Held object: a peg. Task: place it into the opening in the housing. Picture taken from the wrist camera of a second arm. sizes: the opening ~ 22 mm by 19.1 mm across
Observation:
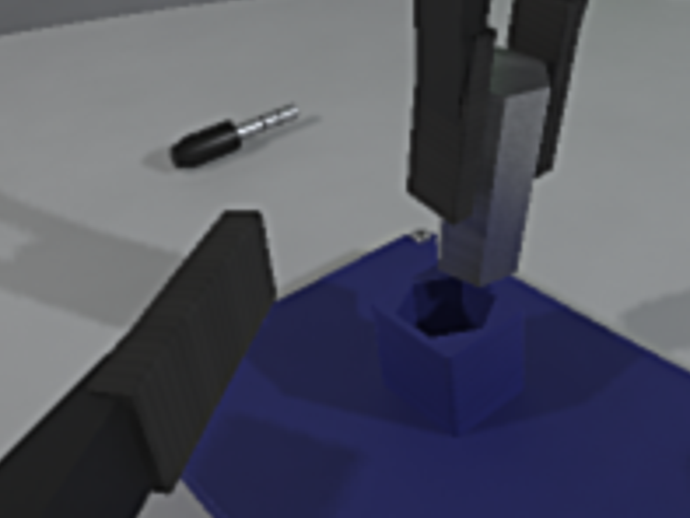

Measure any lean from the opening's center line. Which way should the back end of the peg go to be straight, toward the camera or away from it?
Away from the camera, by 7°.
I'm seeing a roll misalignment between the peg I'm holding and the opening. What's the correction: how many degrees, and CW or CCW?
19° CW
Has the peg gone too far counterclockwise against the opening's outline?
Yes
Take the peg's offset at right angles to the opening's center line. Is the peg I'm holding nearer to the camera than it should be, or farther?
It's farther than it should be.
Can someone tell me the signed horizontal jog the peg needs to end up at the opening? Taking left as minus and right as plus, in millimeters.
-7 mm
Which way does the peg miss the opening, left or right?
right
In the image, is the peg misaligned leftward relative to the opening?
No
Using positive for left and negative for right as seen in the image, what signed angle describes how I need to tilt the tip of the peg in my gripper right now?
-7°
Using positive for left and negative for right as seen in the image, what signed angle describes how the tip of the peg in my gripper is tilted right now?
7°
